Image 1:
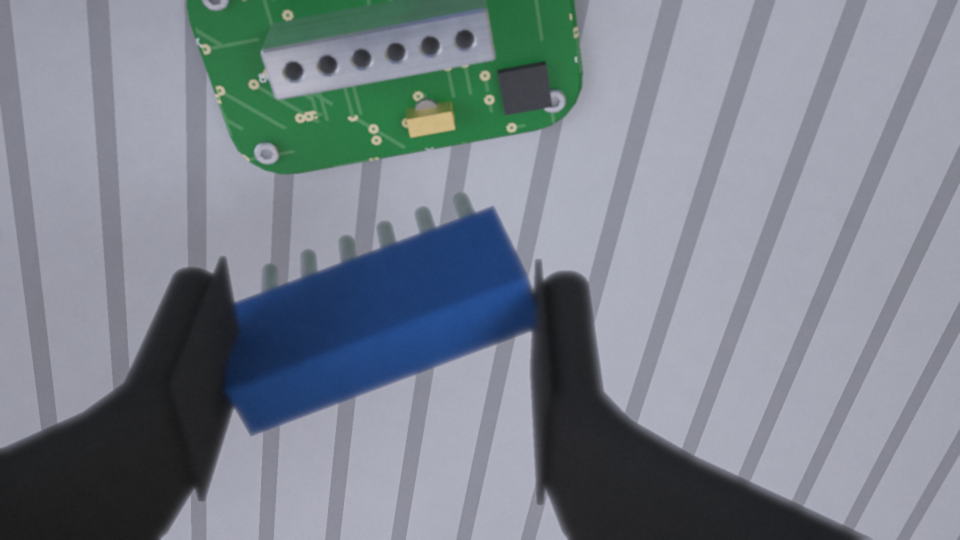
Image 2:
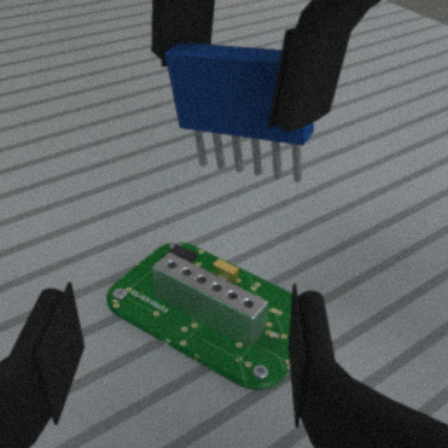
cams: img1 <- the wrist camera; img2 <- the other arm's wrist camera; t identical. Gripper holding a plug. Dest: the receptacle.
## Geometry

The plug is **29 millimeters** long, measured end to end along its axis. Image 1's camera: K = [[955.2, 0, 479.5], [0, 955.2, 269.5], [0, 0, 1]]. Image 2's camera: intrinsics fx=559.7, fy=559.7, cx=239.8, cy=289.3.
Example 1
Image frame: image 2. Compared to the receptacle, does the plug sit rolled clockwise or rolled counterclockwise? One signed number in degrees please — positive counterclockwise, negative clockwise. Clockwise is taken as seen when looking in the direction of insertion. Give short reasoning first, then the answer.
Across its leading end, its midline runs from [201, 163] to [300, 180]
Matched to the receptacle, that would run from [204, 160] to [297, 184]
So it's rolled about 7° counterclockwise
Answer: 7
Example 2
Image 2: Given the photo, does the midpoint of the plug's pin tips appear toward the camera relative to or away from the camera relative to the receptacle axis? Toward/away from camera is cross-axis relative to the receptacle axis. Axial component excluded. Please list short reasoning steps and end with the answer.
Image 2: leading end at [249, 171], receptacle at [209, 283]
Image 1: leading end at [365, 235], receptacle at [378, 56]
Let g be the gap along the axis, d the offset away from image 2's camera, and s the offset to the right in image 2
s ≈ 8.6 mm
In image 2 it looks 27.4 mm out along the axis: 0.72 g + 0.69 d - 0.03 s = 27.4
In image 1 it looks 0.8 mm across the axis (right is positive): 0.78 d - 0.63 s = 0.8
Solving: g = 30.8 mm, d = 8.0 mm
Answer: away
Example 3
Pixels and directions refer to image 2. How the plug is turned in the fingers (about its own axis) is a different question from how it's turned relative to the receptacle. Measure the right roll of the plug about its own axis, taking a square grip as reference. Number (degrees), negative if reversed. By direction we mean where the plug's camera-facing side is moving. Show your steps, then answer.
Across its leading end, its midline runs from [201, 163] to [300, 180]
Square in the fingers, that would run from [211, 155] to [291, 189]
So it's rolled about 18° right
Answer: 18
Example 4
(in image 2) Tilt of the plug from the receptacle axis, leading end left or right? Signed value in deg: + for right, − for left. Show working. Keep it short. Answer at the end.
Leading end at [249, 171]
20 mm back along its center line: [240, 92]
If it were straight, that would be at [255, 93]
The difference has a component of 15.3 px left
At about 4.57 px/mm, that's 15.3 / 4.57 = 3.3 mm
Its back end leans asin(3.3 / 20) = 9° that way, so its leading end points right
Answer: 9
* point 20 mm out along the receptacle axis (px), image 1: [372, 113]
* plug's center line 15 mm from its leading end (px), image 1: [375, 292]
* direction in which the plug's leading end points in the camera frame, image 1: [-0.18, -0.46, 0.87]
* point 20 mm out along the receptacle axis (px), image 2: [210, 224]
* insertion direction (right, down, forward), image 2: [-0.06, 0.71, 0.70]
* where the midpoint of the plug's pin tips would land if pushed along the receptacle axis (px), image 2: [241, 265]
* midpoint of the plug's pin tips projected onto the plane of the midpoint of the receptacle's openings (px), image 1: [376, 129]
